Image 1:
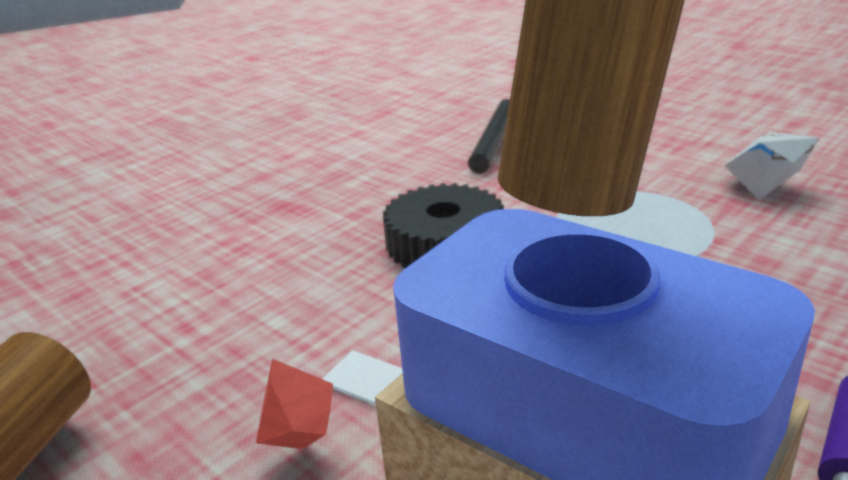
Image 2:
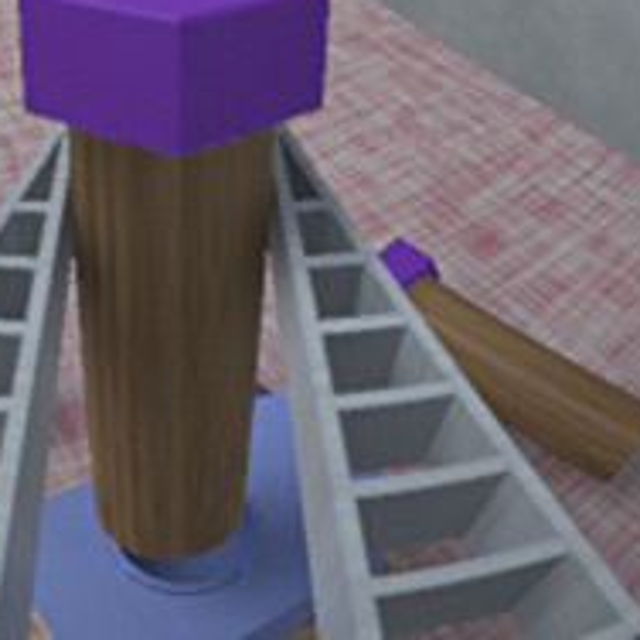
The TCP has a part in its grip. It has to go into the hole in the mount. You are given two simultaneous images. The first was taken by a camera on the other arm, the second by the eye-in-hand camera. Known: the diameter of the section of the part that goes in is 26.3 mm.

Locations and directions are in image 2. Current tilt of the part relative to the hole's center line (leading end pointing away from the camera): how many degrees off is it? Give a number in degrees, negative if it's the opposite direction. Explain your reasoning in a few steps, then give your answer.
Leading end at (169, 503)
50 mm back along its center line: (170, 314)
If it were straight, that would be at (168, 359)
The difference has a component of 47.8 px away from the camera
At about 5.41 px/mm, that's 47.8 / 5.41 = 8.8 mm
Its back end leans asin(8.8 / 50) = 10° that way, so its leading end points toward the camera
Final answer: -10
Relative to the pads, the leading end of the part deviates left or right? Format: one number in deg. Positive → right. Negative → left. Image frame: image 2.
0
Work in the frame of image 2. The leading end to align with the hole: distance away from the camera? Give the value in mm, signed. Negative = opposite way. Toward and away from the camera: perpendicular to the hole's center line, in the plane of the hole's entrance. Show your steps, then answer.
Image 2: leading end at (169, 503), hole at (185, 526)
Image 1: leading end at (565, 187), hole at (581, 268)
Let g be the gap along the axis, d the offset away from image 2's camera, and s the offset to the right in image 2
s ≈ -3.0 mm
In image 2 it looks 4.4 mm out along the axis: 0.39 g + 0.92 d + 0.02 s = 4.4
In image 1 it looks 15.4 mm out along the axis: 0.84 g + 0.28 d - 0.46 s = 15.4
Solving: g = 17.6 mm, d = -2.6 mm
Final answer: 2.6
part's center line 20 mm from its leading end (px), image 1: (585, 85)
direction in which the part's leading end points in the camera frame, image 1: [-0.10, 0.89, 0.45]
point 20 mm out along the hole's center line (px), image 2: (186, 486)
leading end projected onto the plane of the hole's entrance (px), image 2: (169, 536)
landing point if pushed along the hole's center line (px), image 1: (562, 263)
